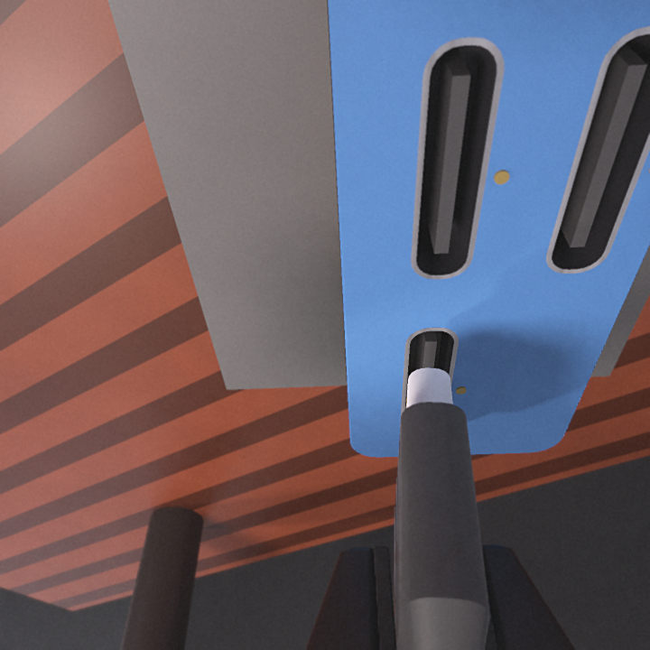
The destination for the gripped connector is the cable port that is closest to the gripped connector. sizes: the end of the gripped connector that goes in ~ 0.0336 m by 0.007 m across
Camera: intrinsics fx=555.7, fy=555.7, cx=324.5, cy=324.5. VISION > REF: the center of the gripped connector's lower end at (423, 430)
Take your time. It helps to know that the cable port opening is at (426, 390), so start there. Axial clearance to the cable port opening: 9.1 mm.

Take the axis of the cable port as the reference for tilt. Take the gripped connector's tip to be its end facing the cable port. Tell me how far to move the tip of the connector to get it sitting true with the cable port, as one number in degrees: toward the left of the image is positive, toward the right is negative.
4°

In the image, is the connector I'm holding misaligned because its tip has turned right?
Yes

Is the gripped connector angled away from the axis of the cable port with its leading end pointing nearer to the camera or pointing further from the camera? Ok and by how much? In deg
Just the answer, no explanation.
5° further

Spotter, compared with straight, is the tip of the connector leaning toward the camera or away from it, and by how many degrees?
Away from the camera, 5°

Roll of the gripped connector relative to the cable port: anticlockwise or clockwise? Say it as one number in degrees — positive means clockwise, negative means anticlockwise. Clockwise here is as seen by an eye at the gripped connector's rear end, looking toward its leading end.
0

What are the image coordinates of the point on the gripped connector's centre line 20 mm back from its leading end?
(428, 532)

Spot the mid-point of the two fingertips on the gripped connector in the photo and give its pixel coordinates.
(423, 553)

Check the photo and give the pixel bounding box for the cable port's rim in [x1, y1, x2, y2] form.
[402, 330, 456, 439]

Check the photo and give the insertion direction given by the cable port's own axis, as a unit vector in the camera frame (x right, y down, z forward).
[0.00, -0.72, 0.70]

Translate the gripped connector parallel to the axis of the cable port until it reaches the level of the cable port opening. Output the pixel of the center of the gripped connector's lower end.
(418, 391)

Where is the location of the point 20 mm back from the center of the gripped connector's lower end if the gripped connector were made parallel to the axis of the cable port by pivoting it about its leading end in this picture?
(438, 537)

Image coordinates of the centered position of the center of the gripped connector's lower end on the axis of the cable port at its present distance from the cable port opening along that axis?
(432, 430)
